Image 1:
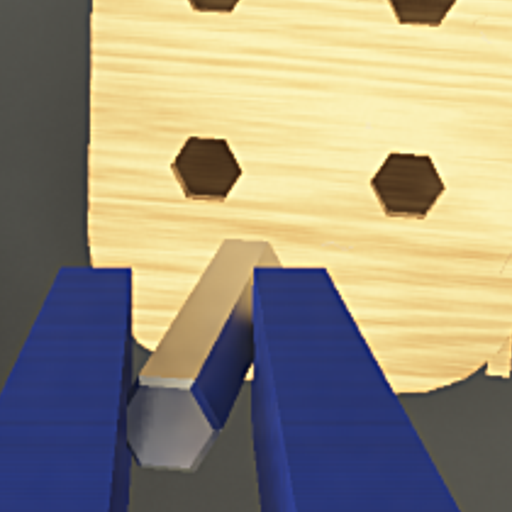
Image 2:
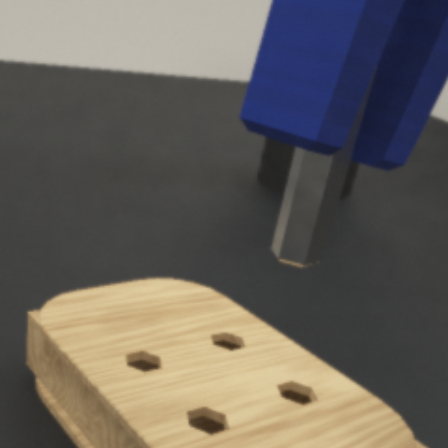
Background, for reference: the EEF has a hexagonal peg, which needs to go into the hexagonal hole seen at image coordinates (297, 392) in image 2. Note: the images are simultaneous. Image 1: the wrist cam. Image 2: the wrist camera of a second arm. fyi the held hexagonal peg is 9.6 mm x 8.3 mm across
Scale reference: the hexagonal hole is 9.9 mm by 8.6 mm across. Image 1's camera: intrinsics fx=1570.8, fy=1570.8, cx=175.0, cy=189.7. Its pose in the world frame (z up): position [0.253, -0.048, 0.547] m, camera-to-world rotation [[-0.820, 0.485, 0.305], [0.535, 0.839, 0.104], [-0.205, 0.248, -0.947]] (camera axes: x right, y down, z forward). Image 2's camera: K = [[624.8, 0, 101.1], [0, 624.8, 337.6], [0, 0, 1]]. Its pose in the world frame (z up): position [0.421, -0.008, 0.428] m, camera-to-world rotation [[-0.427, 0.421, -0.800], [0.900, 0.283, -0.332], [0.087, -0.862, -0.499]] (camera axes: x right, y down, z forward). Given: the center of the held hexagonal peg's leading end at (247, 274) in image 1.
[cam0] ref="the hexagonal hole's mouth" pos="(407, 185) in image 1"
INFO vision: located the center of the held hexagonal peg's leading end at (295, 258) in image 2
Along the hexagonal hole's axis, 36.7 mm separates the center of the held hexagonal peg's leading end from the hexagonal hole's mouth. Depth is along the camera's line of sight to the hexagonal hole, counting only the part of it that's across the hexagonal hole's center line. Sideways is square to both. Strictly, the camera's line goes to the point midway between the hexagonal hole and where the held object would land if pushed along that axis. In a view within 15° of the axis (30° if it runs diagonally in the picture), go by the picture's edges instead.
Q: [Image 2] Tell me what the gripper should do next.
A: Shift the hexagonal peg 7.6 mm right and 12.9 mm to the far side. Then slide it straight in.
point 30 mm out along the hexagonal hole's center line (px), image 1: (389, 252)
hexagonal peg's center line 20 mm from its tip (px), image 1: (214, 336)
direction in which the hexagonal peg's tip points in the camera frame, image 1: [0.20, -0.25, 0.95]
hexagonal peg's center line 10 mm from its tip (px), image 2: (308, 207)
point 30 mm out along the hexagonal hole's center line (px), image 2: (332, 275)
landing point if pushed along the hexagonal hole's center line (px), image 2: (254, 412)
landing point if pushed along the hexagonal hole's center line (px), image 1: (292, 191)
